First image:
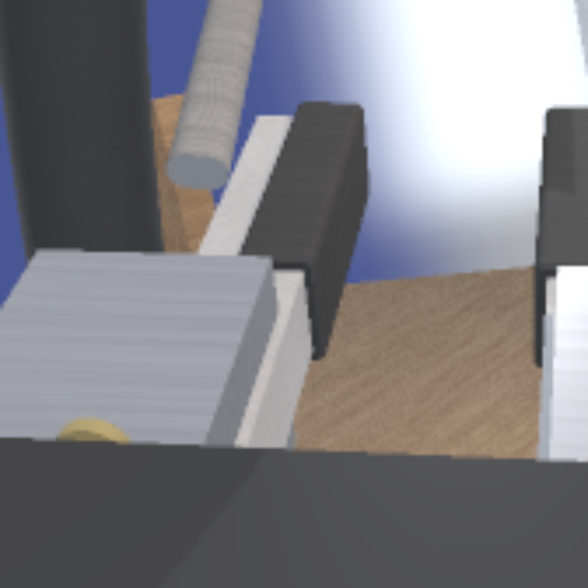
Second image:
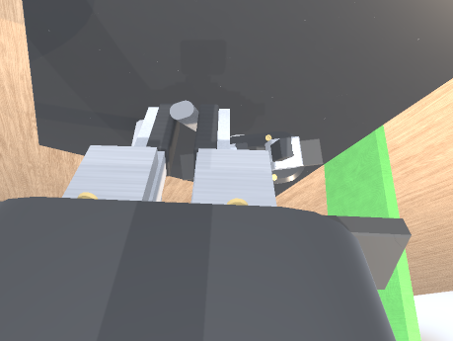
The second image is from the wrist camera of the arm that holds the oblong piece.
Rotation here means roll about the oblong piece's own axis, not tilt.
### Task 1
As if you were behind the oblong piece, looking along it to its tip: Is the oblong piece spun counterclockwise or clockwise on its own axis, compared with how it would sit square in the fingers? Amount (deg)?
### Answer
19° counterclockwise
